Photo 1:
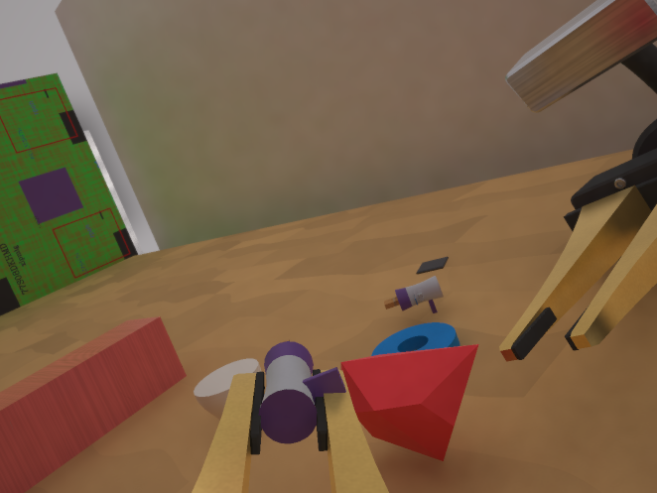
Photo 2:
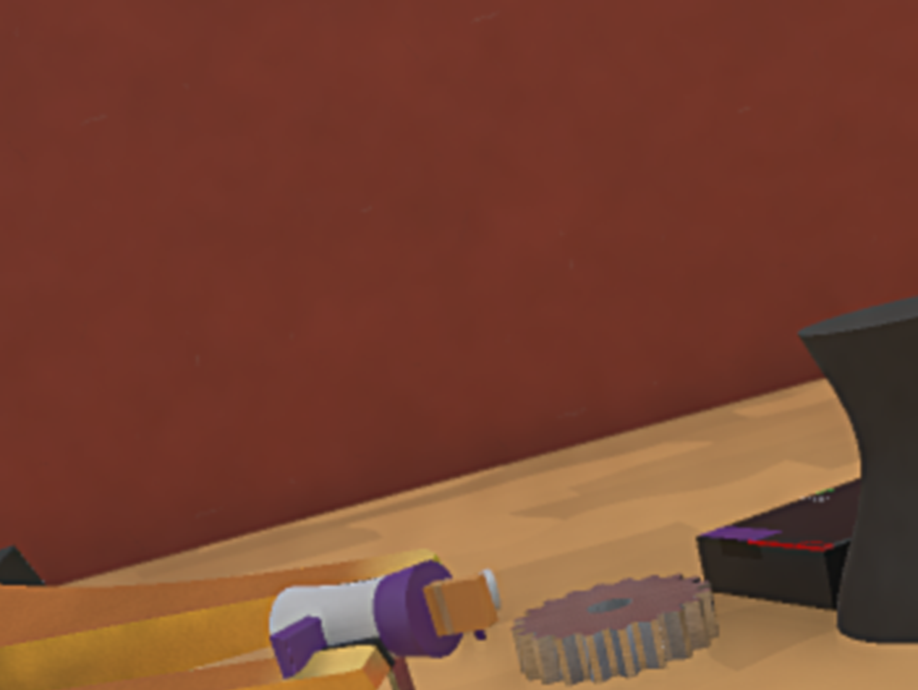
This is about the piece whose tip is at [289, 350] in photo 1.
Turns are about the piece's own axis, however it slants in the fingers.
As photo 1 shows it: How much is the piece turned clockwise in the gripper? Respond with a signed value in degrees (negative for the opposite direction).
-20
